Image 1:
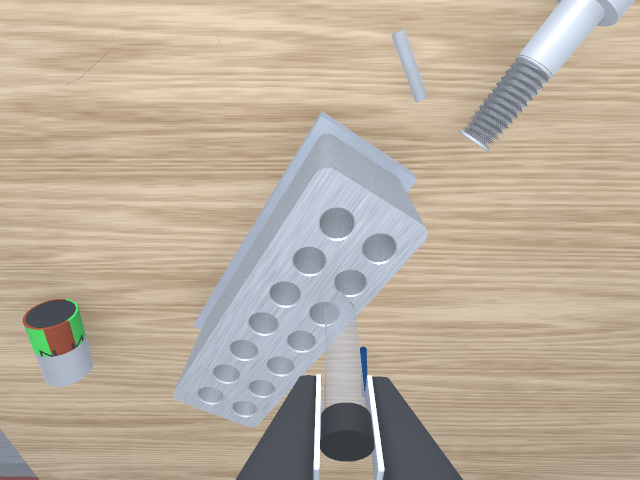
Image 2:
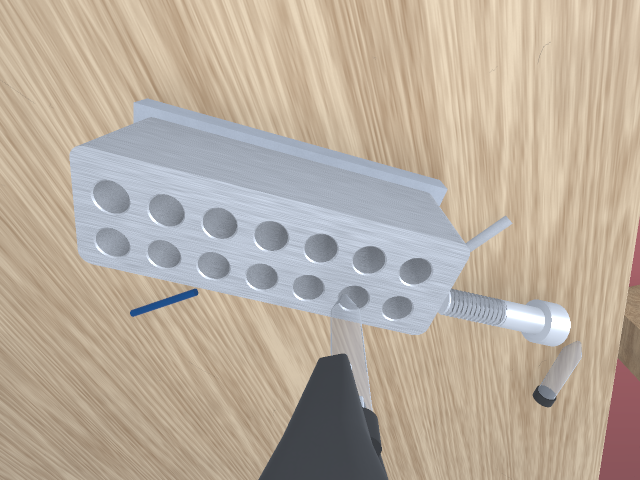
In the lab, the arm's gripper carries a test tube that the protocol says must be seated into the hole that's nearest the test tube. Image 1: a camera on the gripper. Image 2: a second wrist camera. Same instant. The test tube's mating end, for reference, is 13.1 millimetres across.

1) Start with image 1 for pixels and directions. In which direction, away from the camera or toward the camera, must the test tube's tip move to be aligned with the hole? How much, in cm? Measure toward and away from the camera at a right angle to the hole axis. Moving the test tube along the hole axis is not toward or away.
Toward, 0.30 cm
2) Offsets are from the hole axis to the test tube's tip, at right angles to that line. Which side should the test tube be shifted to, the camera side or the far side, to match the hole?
The camera side, 3.0 mm.
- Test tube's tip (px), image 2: x=344, y=296
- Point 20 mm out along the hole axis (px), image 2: x=356, y=328
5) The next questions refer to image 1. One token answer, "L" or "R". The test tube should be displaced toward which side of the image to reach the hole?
R
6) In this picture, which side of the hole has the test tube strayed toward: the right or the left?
It has strayed toward the left.
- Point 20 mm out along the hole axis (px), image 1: x=353, y=312
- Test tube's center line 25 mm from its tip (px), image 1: x=341, y=333
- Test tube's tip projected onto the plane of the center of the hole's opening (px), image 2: x=343, y=292
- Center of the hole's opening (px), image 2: x=353, y=298
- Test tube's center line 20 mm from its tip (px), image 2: x=346, y=327
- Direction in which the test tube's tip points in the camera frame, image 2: [0.02, -0.49, 0.87]
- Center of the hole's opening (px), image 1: x=350, y=283
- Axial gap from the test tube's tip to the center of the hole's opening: 0.31 cm
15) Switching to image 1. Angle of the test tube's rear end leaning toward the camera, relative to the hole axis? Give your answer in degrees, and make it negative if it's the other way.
0
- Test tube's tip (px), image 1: x=339, y=293
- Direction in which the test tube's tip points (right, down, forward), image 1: [0.02, -0.49, 0.87]
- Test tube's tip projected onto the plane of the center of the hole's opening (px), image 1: x=339, y=289
